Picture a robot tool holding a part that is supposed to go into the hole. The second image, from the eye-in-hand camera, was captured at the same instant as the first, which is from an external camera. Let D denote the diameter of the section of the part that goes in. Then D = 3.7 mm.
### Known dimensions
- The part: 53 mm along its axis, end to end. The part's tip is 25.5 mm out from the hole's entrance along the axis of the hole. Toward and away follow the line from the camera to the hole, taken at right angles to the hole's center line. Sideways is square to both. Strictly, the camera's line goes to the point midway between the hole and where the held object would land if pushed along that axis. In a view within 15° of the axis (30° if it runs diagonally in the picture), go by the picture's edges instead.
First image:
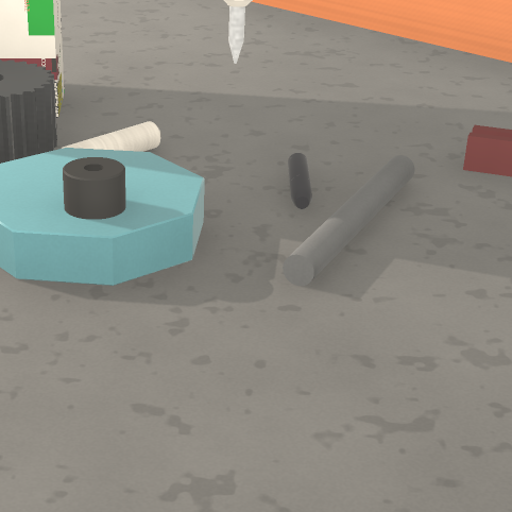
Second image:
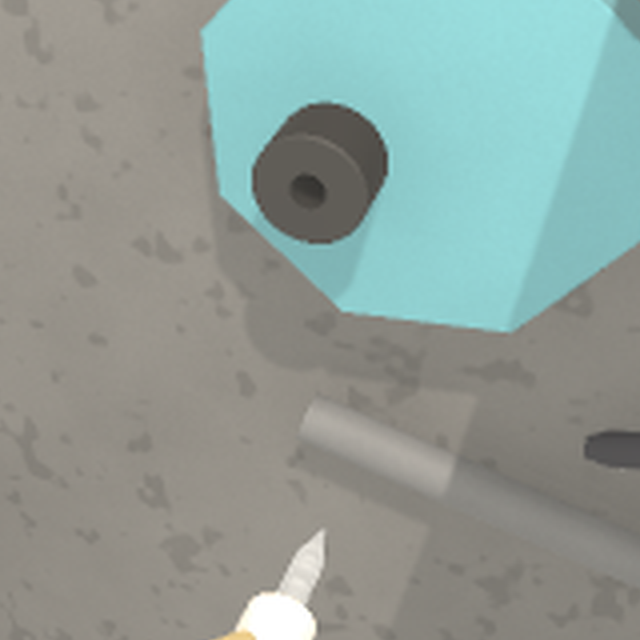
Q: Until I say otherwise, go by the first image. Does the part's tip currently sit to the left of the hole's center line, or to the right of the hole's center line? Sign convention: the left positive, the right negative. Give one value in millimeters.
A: -35.2
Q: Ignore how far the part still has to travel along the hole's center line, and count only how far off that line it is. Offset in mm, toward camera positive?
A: -3.2 mm
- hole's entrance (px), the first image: (93,167)
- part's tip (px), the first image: (235,63)
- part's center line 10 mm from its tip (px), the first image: (236,21)
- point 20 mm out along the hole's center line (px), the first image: (91,89)
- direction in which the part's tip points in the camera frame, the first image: [0.00, 0.84, 0.54]
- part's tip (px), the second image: (323,530)
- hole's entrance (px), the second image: (307,191)
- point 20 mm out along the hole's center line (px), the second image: (254,270)
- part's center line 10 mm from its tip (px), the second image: (297,585)
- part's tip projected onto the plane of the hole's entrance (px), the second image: (377,411)
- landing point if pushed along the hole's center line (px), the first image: (231,163)
